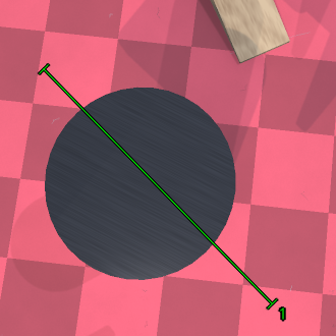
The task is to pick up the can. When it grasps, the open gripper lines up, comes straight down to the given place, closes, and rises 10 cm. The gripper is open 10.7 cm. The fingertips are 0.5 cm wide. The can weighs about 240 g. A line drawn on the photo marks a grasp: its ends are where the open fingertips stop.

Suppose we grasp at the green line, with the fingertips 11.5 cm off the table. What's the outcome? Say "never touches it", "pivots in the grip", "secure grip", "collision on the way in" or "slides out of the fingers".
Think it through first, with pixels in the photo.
Open fingertips: (43, 69) and (272, 303)
Way in: clear.
The fingers overlap it by 1.9 cm from their tips.
Width at the pads: 5.2 cm
Once gripped, the pads press on it head-on.
Weight: about 240 g
Center of mass: (168, 181), 0.2 cm horizontally from the middle of where it's gripped
The pads can hold that.
Answer: secure grip
